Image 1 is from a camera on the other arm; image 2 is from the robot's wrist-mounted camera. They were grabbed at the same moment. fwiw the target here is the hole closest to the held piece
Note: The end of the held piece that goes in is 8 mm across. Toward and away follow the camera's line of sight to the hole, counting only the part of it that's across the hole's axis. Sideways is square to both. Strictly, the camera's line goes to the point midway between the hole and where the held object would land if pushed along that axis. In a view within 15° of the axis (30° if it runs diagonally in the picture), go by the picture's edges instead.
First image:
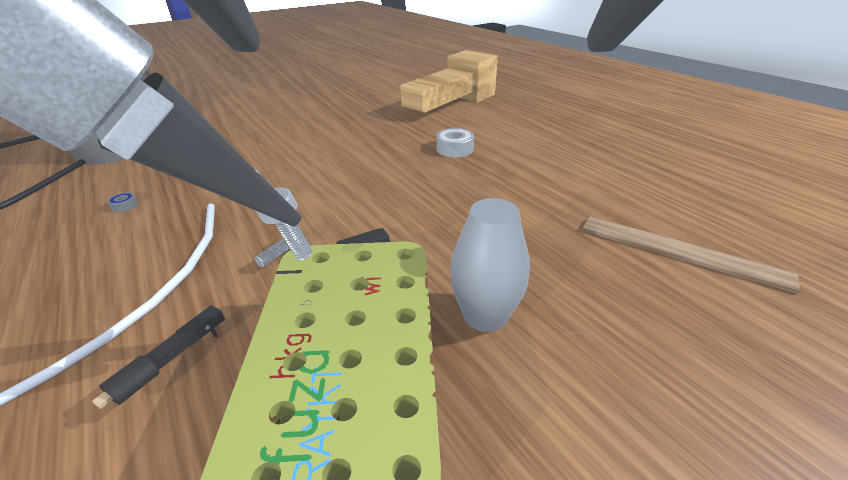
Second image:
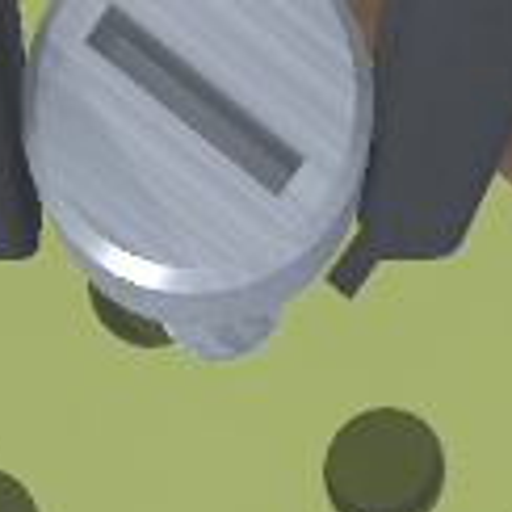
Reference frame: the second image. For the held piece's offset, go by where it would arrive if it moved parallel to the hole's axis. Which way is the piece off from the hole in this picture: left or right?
right
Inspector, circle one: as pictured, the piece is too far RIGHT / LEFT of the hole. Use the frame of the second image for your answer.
Right
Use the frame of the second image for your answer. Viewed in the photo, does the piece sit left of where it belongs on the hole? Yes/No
No
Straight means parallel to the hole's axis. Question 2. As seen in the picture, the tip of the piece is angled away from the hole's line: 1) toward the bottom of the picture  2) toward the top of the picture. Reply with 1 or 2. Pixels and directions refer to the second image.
1
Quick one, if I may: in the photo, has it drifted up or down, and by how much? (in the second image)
Down, 1 mm
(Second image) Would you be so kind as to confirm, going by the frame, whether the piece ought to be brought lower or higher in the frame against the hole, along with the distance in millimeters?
Higher, 1 mm
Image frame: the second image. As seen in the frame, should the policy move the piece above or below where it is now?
Above
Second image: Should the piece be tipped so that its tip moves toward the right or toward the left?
Its tip should move toward the right.
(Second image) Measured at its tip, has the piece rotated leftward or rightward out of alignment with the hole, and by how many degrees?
Leftward, 2°
